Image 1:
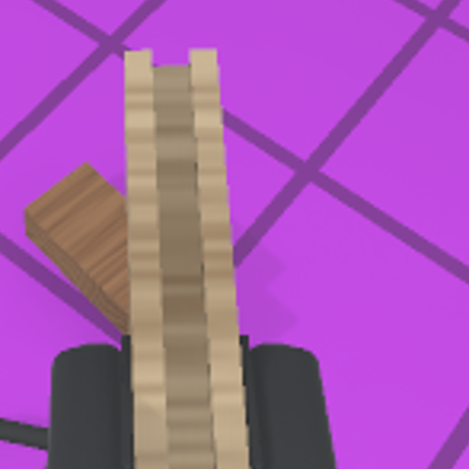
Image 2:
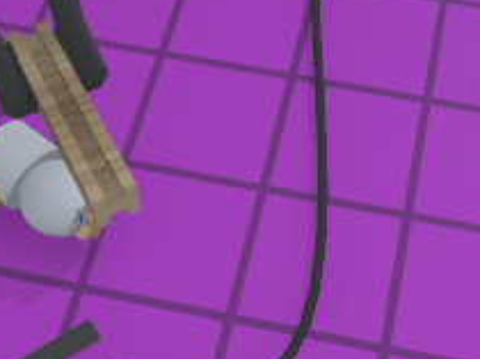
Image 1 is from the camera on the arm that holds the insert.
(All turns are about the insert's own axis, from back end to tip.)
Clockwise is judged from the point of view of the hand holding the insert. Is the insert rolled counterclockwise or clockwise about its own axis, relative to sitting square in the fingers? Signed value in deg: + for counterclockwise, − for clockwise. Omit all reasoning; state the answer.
0

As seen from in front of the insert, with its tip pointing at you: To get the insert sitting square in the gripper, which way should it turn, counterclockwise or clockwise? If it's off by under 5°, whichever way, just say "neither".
neither

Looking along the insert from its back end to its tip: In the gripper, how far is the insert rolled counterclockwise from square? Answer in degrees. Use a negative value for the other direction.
0

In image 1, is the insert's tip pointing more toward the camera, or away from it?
away
